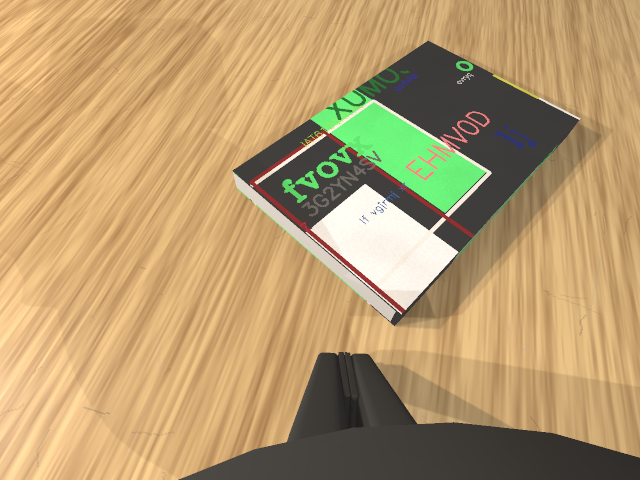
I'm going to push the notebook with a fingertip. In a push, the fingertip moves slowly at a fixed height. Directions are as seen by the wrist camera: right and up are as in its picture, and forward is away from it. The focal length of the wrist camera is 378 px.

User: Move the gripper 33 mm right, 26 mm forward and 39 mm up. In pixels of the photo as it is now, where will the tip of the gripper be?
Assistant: (424, 243)

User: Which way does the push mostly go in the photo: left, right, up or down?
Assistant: up

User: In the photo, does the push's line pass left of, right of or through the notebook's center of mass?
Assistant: Right of it

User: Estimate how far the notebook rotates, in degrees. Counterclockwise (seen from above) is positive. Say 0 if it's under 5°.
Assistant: 11

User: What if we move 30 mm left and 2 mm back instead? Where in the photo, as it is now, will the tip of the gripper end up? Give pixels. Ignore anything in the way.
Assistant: (247, 369)

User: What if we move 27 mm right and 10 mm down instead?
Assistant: (428, 398)
